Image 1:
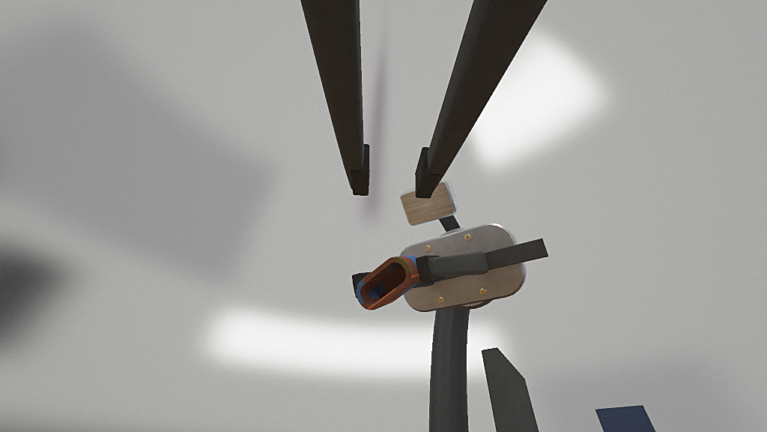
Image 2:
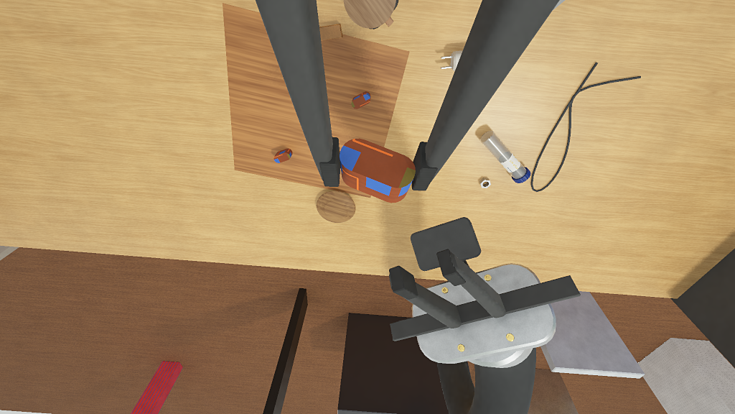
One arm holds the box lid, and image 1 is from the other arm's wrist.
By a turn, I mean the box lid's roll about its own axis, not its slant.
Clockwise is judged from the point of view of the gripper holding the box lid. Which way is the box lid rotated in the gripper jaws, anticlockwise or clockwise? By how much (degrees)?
21° clockwise

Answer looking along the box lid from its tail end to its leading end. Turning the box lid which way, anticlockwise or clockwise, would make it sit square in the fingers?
Anticlockwise

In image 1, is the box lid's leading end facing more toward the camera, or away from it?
Toward
